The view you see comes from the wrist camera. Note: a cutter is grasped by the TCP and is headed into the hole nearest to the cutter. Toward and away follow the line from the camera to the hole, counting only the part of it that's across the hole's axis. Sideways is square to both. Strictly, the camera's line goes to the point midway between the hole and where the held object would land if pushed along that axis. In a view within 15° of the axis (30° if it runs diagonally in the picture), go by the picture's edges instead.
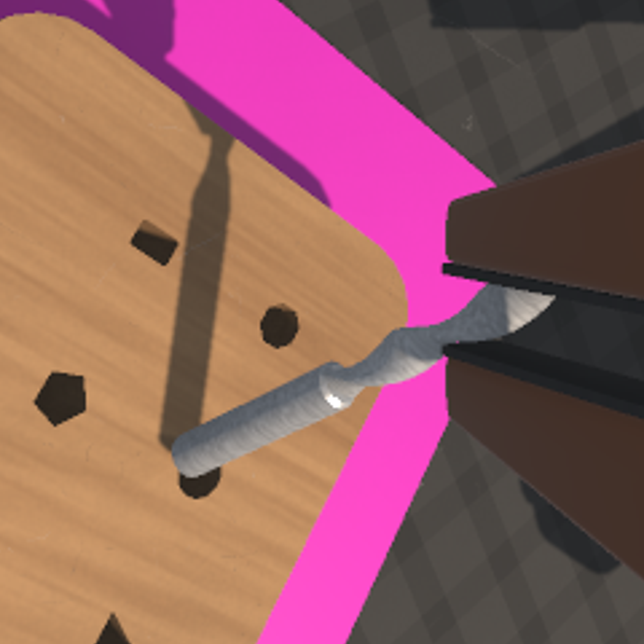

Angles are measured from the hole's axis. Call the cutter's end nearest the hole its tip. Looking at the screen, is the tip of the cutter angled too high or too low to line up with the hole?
Too low
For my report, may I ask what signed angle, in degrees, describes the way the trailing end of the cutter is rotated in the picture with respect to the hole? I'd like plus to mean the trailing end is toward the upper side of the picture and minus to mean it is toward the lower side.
+28°
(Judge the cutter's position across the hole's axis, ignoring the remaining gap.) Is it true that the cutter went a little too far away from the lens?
No
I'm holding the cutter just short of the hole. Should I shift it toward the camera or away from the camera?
I should shift it away from the camera.
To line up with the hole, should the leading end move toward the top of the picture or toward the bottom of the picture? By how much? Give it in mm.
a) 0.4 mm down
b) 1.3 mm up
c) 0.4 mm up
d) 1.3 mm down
d
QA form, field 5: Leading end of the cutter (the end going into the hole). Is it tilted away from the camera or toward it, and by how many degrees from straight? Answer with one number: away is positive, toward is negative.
-2°
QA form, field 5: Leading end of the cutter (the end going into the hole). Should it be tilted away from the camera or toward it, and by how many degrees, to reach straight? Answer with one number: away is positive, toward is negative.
2°
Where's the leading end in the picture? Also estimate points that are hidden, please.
(187, 456)
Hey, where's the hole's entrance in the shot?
(199, 474)
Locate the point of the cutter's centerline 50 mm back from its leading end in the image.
(505, 304)
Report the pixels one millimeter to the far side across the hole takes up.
7.2
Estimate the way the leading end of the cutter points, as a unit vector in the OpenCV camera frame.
[-0.72, 0.44, 0.54]
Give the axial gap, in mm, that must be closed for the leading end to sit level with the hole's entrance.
2.0 mm
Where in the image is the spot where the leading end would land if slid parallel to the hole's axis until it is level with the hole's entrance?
(179, 453)
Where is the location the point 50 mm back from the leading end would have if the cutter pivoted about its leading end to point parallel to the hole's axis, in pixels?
(447, 560)
